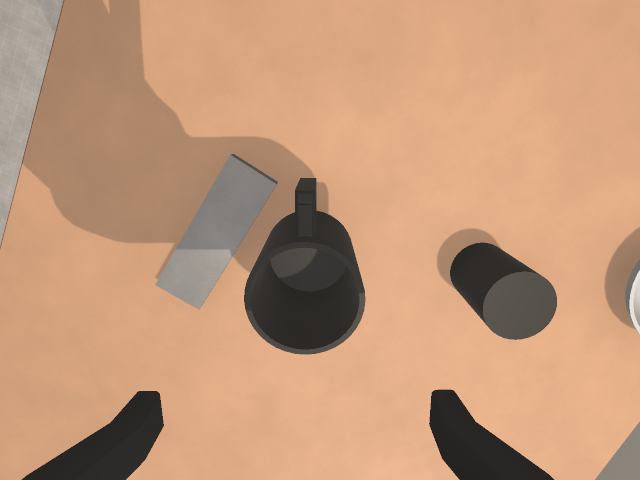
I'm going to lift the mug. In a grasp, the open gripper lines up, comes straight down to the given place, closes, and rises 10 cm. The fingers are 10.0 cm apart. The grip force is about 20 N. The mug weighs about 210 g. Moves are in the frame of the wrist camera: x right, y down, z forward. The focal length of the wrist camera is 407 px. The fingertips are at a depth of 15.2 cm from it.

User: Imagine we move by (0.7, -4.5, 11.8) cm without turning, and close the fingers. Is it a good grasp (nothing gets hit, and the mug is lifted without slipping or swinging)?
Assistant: Yes
